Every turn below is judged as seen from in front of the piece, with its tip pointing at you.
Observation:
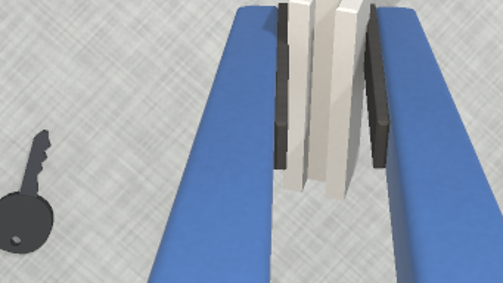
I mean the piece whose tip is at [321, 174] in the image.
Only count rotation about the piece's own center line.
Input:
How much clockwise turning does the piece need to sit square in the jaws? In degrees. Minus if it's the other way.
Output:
16
